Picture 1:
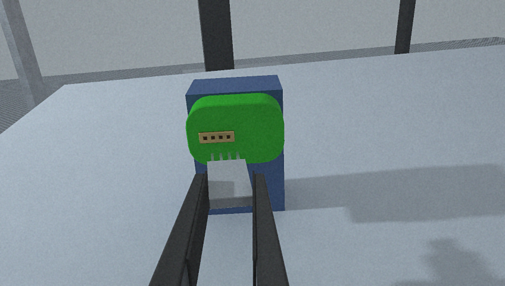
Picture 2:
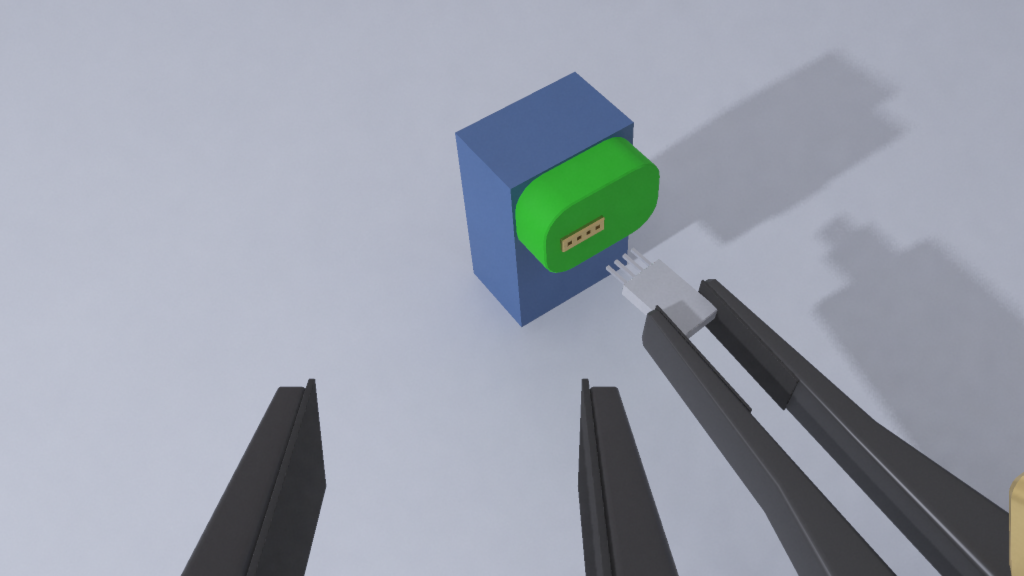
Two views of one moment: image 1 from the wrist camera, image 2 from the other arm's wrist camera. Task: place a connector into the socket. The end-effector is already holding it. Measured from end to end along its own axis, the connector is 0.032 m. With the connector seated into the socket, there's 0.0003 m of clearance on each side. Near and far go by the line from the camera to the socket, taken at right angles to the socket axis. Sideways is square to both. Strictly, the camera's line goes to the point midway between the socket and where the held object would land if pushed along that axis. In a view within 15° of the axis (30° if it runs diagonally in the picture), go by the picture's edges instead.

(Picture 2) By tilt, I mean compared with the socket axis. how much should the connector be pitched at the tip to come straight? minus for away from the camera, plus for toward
-8°
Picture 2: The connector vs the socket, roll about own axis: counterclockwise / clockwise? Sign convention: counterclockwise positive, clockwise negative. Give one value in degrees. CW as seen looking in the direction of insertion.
-3
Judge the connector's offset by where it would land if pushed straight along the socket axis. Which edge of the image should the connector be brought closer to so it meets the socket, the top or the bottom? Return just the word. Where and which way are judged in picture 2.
bottom
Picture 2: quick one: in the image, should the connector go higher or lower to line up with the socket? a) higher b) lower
b
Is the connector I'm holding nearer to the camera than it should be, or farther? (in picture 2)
It's farther than it should be.
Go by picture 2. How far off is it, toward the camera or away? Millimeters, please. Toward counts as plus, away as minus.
-3.9 mm
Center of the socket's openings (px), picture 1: (216, 137)
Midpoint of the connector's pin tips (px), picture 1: (224, 153)
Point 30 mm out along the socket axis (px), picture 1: (210, 170)
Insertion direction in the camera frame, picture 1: [-0.02, -0.41, 0.91]
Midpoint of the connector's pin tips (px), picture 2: (619, 258)
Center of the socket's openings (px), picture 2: (584, 235)
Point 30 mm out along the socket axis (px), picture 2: (647, 298)
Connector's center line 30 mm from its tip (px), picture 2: (693, 322)
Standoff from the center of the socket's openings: 12.1 mm
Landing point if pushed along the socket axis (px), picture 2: (595, 234)
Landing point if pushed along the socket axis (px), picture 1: (226, 141)
